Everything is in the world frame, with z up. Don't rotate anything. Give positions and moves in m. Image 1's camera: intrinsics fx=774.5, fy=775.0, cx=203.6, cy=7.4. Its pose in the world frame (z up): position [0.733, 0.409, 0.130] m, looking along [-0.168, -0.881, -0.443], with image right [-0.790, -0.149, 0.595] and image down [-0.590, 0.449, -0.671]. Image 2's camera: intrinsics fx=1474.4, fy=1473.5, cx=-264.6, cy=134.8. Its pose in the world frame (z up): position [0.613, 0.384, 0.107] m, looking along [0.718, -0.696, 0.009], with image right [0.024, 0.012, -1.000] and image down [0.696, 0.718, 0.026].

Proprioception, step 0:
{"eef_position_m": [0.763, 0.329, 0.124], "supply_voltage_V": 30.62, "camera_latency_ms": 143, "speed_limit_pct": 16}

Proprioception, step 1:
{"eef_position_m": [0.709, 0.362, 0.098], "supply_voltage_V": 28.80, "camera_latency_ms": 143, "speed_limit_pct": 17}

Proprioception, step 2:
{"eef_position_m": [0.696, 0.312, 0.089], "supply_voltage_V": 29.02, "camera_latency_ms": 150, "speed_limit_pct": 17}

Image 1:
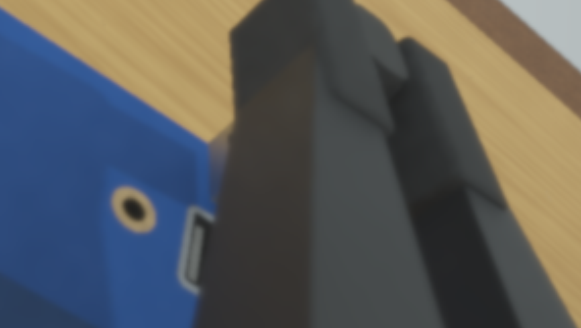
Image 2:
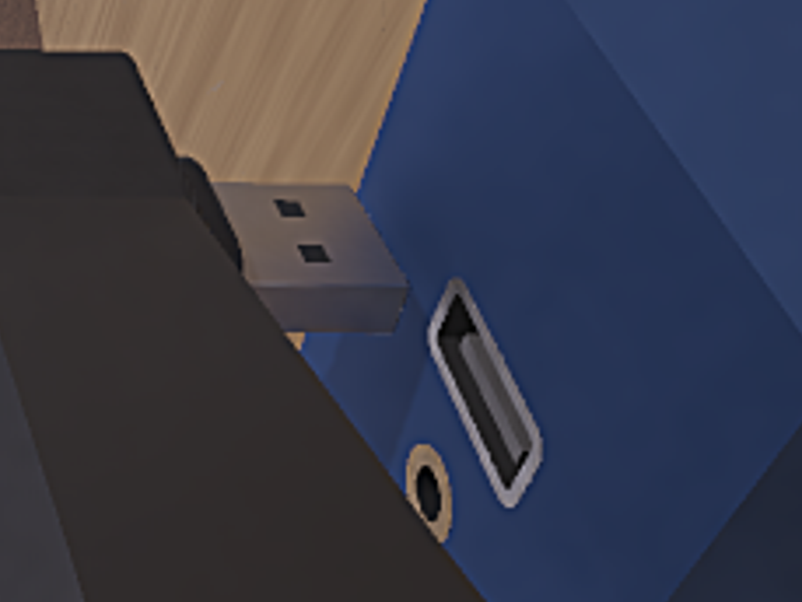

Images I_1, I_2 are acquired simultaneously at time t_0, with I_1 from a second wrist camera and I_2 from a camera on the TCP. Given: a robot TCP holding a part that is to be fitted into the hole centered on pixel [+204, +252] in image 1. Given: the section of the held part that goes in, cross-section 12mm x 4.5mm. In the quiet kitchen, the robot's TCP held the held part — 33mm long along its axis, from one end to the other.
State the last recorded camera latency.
150 ms
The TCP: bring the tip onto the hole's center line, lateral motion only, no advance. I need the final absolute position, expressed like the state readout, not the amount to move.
[0.694, 0.325, 0.089]
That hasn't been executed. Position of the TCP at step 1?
[0.709, 0.362, 0.098]
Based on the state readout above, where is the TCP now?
[0.696, 0.312, 0.089]
